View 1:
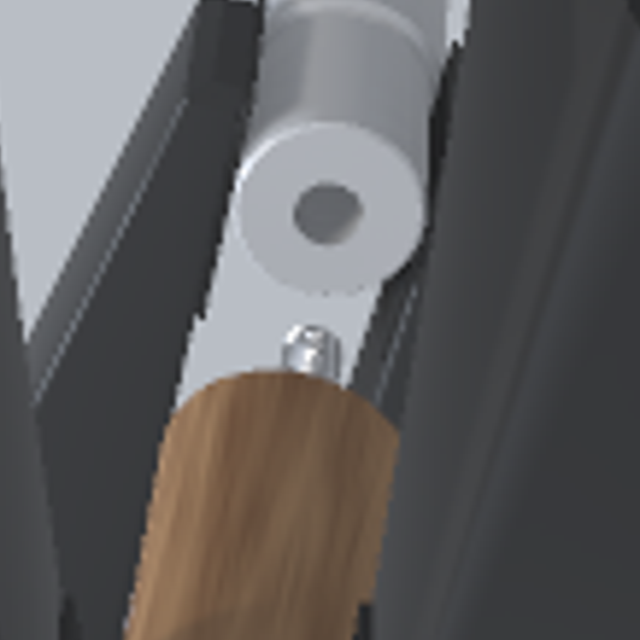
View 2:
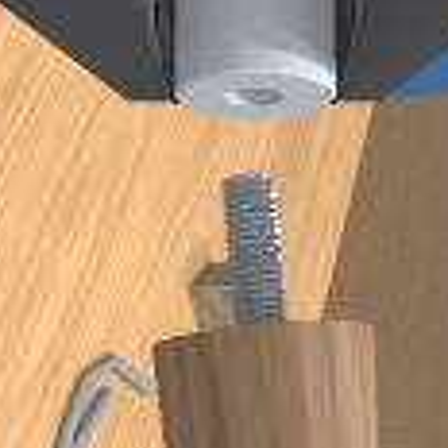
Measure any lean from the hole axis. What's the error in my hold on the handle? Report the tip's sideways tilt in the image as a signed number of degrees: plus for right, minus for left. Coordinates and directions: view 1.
5°

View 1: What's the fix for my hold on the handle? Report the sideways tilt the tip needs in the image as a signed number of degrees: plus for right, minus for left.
-5°

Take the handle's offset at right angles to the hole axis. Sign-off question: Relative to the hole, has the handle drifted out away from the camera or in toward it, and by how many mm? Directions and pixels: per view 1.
Out away from the camera, 6.8 mm

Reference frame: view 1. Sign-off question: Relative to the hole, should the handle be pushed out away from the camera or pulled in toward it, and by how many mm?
In toward the camera, 6.8 mm
